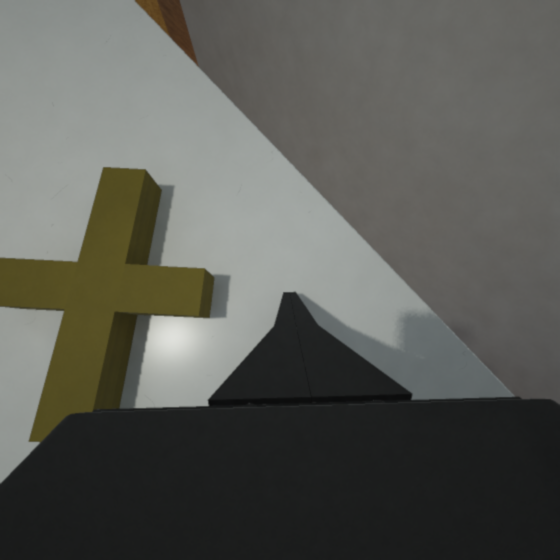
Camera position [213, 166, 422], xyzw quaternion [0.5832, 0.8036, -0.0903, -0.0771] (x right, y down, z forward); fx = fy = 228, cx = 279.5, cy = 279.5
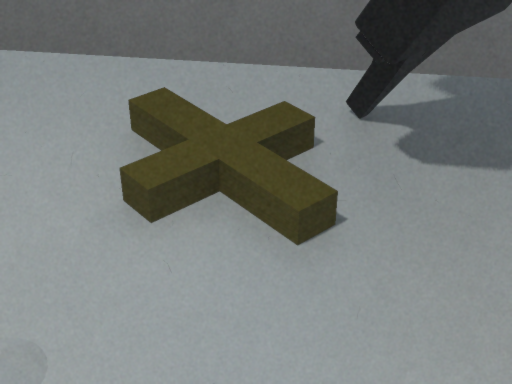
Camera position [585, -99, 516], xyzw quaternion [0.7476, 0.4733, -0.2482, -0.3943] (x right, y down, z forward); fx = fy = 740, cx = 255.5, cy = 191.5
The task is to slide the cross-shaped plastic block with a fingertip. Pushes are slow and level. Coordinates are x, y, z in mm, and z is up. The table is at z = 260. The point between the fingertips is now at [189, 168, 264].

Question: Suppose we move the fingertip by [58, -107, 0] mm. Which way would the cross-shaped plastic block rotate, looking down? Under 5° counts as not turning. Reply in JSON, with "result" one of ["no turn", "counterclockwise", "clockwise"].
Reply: {"result": "clockwise"}

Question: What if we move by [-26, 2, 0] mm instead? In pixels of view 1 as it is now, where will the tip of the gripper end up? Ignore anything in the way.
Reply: [302, 269]
